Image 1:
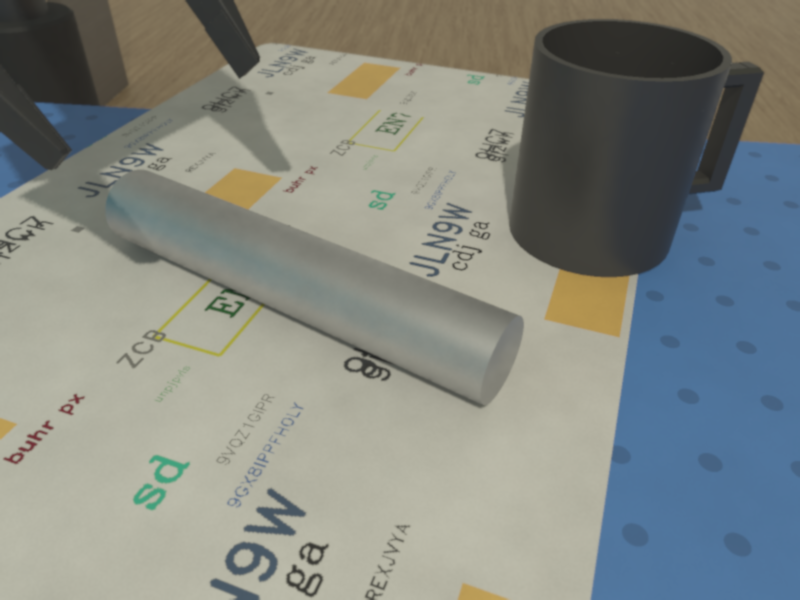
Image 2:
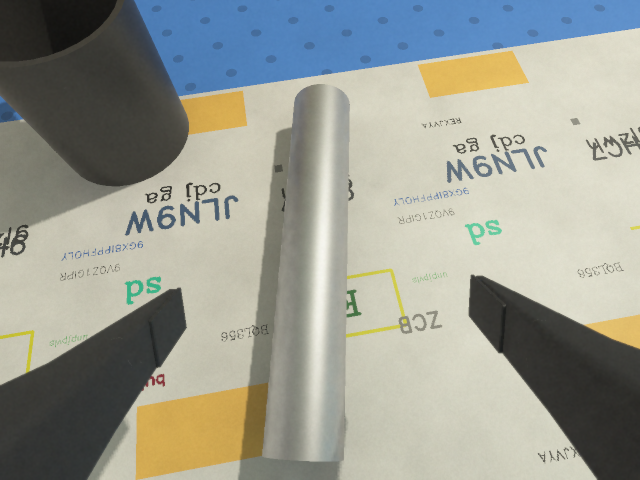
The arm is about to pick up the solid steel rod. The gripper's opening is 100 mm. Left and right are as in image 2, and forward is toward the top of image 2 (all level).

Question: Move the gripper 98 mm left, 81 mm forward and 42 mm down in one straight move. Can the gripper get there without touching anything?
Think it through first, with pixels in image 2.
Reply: Path of the gripper's tip: [326, 301] to [142, 177]
Height above the table: 84 mm to 42 mm
Nothing is in the way.
Answer: Yes.

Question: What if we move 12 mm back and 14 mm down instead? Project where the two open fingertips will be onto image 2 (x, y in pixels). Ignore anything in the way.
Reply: [191, 348] and [462, 337]

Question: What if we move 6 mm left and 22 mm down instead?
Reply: [187, 322] and [436, 312]
